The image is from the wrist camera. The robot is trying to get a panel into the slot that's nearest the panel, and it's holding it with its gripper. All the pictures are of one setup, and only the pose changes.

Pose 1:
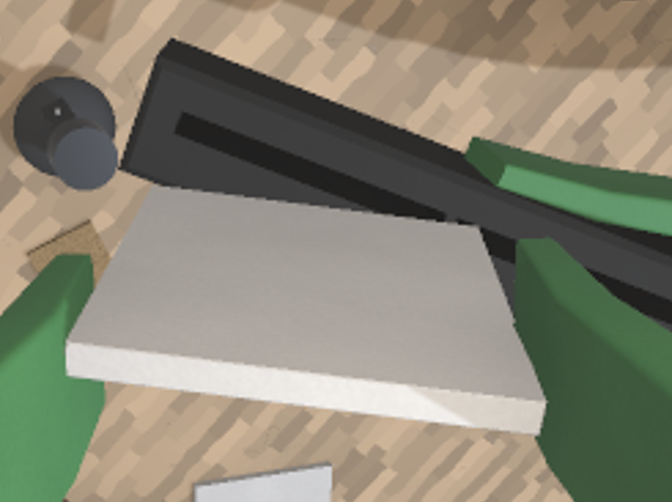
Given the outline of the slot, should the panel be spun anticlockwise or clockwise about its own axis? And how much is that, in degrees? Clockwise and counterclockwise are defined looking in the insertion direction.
14° clockwise
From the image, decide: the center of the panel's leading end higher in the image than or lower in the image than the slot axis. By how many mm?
0 mm
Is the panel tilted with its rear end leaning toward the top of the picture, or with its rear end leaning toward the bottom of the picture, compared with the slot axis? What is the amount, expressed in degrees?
1° down
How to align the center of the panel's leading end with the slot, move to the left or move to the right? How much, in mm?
0 mm
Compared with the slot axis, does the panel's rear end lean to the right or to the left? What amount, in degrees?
2° left
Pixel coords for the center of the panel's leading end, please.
(314, 217)
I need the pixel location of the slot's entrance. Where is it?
(311, 174)

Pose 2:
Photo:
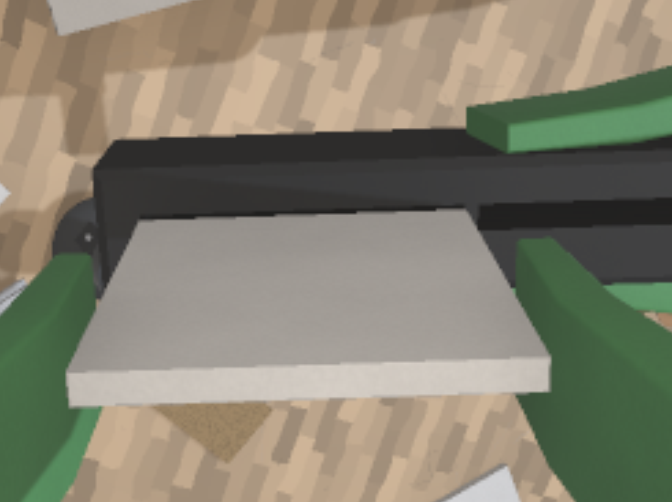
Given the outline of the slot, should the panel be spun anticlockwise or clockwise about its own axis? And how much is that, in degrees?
0°
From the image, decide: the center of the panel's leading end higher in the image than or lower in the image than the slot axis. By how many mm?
0 mm
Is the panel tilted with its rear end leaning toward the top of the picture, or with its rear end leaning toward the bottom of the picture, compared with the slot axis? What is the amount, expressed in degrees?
0°
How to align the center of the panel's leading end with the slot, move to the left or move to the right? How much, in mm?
0 mm
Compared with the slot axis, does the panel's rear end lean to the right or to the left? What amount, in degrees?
0°
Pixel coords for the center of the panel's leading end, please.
(302, 227)
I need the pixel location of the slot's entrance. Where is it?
(302, 223)

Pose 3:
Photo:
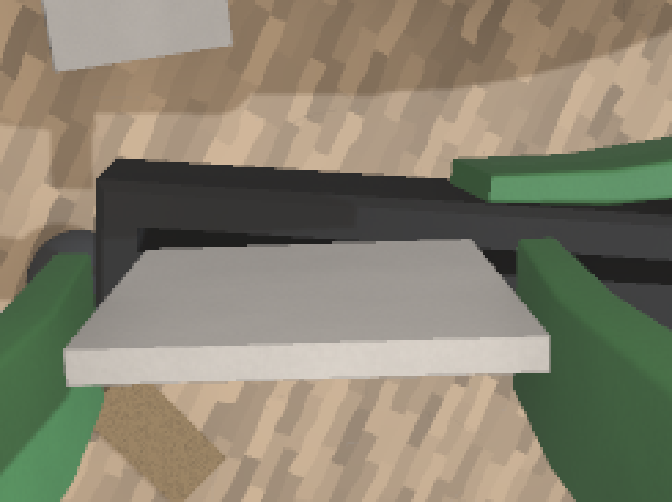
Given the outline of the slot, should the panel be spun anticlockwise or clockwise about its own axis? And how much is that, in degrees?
6° clockwise
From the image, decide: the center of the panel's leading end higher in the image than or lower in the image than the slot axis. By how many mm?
1 mm higher
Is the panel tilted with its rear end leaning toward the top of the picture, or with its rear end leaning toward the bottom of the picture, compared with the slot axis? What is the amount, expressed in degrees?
3° up
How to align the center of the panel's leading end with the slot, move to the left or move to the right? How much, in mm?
3 mm left
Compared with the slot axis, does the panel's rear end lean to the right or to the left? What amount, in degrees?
2° left
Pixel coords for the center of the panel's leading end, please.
(308, 256)
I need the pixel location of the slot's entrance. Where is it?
(291, 249)

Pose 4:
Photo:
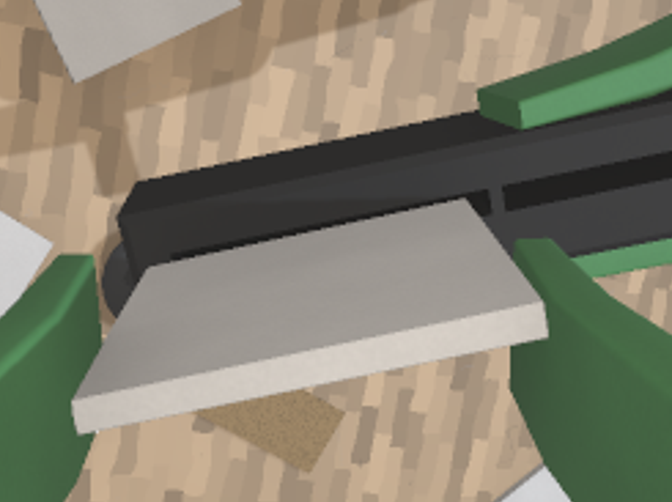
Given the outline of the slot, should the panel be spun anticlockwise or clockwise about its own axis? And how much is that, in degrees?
1° clockwise
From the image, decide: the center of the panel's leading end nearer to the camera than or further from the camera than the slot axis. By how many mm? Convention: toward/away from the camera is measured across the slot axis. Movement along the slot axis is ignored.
1 mm further
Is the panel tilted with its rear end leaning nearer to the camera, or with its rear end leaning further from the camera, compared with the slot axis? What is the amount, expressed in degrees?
4° nearer
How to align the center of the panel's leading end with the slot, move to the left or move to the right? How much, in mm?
4 mm right
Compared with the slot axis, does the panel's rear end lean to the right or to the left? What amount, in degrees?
1° left
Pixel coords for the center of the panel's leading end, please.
(307, 245)
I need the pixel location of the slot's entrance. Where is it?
(330, 234)

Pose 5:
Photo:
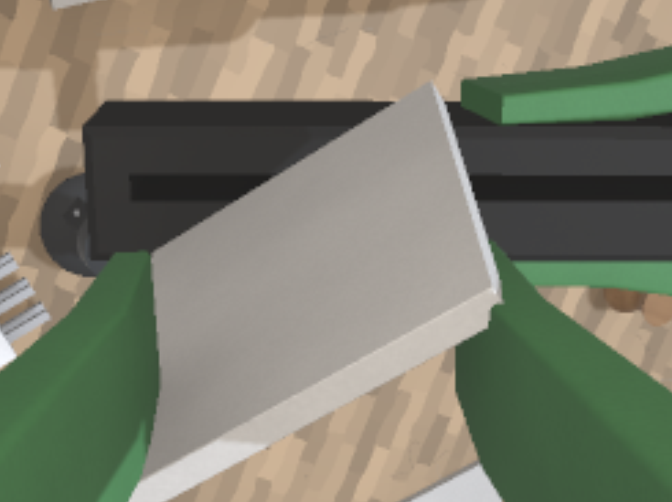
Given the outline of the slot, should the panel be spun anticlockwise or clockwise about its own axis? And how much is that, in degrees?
34° clockwise
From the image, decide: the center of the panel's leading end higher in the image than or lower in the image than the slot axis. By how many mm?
3 mm higher
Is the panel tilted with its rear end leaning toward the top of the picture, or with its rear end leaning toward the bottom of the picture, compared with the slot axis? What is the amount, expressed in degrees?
11° down
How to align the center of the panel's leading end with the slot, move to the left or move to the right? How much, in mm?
0 mm
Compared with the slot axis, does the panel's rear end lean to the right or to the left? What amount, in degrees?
0°
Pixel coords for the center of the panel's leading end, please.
(293, 179)
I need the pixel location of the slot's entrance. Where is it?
(292, 188)

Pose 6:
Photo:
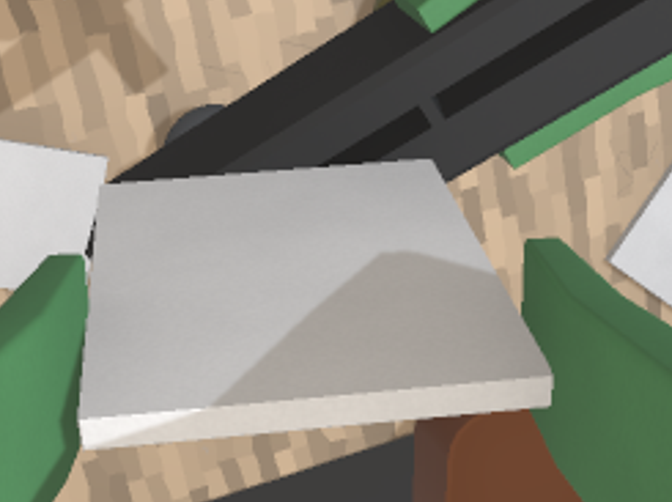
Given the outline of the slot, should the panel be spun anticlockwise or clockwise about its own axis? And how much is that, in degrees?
31° anticlockwise
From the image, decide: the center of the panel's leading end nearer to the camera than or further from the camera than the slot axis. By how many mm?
5 mm nearer
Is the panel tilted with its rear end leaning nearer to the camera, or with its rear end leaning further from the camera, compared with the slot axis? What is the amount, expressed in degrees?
3° nearer
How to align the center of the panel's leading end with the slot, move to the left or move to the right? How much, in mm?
3 mm right
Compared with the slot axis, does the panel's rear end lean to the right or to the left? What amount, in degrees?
5° right
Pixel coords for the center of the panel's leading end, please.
(267, 183)
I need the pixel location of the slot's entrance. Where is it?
(284, 201)
